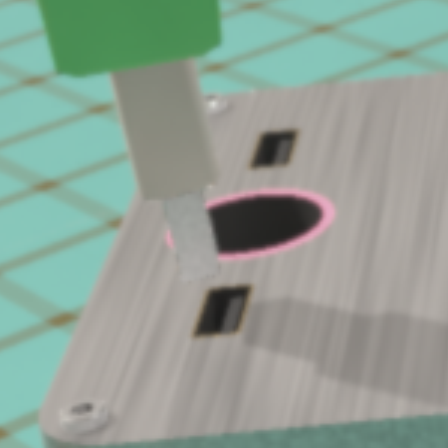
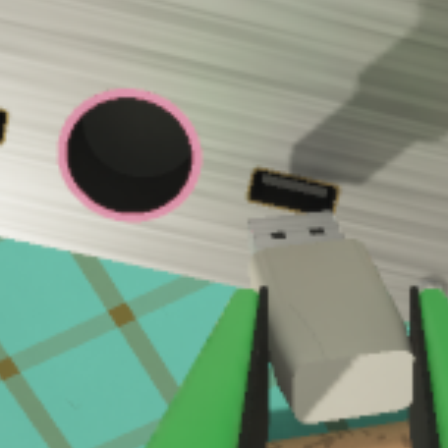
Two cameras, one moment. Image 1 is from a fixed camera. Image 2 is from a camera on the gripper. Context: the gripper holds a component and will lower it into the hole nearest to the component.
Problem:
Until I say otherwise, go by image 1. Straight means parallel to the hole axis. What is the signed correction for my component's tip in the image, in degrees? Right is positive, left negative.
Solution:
-3°

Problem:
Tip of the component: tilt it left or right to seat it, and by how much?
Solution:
Left by 3°

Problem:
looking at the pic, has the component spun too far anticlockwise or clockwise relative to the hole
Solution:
anticlockwise

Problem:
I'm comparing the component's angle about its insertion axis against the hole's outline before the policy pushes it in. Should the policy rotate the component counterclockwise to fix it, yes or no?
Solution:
No.
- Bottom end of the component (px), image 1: x=194, y=250
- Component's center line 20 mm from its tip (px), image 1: x=158, y=99
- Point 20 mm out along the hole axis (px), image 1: x=195, y=146
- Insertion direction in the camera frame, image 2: [-0.04, -0.34, 0.94]

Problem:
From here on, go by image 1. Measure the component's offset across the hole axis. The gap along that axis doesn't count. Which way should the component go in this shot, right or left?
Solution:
It should go right.

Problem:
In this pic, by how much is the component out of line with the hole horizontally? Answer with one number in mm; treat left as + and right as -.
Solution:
+2.0 mm
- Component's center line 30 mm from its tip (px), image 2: x=339, y=349
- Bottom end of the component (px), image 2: x=289, y=228
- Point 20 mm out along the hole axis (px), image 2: x=294, y=255
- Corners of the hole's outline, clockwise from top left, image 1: x=209, y=288, x=252, y=284, x=237, y=333, x=193, y=337
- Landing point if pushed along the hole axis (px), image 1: x=205, y=312
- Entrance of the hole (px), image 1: x=223, y=310
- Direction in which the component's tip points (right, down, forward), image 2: [-0.23, -0.38, 0.89]

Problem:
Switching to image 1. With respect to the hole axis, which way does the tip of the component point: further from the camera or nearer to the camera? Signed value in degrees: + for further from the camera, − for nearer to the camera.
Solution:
11
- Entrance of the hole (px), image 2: x=293, y=193
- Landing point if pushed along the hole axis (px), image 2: x=289, y=205

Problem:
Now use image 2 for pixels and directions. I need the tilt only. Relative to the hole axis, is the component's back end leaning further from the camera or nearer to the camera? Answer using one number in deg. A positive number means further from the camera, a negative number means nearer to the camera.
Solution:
3

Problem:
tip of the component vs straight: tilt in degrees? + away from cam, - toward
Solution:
-3°
